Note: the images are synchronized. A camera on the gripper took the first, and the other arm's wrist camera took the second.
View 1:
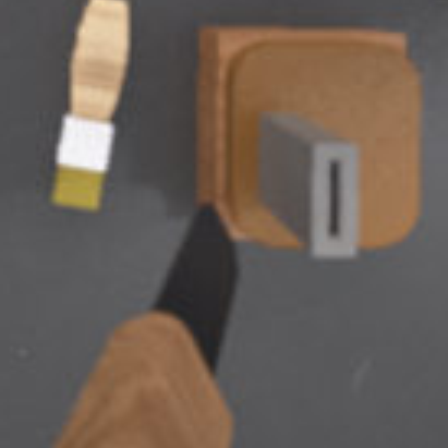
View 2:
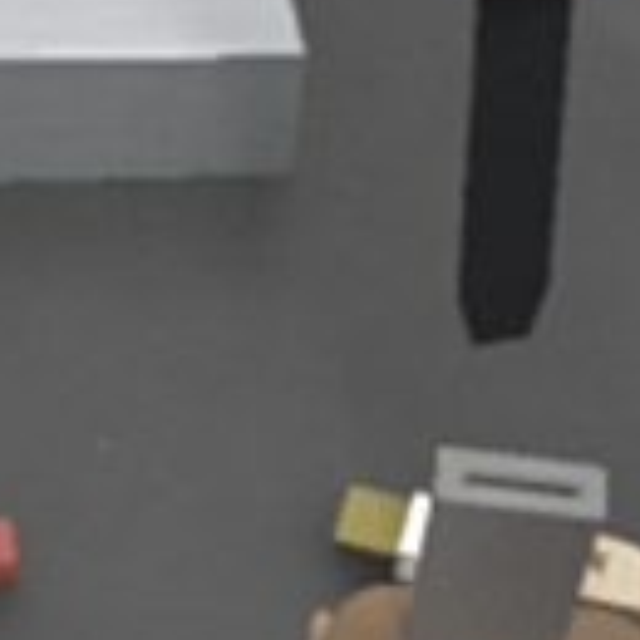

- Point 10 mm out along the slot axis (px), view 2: (533, 434)
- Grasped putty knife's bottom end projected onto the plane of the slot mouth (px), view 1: (220, 219)
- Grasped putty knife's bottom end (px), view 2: (500, 341)
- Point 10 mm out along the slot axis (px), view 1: (354, 214)
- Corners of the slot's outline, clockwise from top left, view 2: (464, 470), (577, 484), (577, 495), (464, 480)
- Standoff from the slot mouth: 3 mm
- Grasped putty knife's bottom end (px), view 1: (223, 224)
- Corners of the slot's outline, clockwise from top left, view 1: (331, 162), (340, 162), (339, 238), (330, 238)
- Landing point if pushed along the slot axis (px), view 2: (496, 356)

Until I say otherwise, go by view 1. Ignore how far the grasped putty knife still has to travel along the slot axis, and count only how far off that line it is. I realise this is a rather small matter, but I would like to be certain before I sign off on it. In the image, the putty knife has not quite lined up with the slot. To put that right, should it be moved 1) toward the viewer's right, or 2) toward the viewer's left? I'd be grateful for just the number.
1

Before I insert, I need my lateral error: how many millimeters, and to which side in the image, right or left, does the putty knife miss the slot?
24 mm, left
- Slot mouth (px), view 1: (335, 200)

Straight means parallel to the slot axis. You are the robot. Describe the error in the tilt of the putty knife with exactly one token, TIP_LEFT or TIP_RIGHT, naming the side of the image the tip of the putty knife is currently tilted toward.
TIP_RIGHT

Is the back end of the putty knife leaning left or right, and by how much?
Left, 21°

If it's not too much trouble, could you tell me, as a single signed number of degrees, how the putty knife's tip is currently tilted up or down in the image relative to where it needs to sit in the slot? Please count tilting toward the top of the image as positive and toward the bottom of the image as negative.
+5°

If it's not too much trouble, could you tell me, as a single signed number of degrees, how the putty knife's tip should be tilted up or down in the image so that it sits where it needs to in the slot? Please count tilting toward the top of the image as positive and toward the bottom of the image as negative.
-5°
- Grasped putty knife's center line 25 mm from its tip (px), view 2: (511, 182)

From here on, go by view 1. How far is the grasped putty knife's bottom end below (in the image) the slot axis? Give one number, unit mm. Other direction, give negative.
4

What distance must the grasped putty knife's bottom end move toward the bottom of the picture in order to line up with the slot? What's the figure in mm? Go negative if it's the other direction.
-4
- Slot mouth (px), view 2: (521, 482)

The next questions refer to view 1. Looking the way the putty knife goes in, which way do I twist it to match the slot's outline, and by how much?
Clockwise, 29°

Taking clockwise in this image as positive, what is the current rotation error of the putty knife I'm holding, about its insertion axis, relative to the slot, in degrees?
-29°
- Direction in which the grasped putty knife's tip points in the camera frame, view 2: [-0.06, 0.93, 0.37]

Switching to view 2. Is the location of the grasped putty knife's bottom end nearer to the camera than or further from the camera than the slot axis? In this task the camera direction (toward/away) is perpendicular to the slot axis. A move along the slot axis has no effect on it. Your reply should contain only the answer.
Further
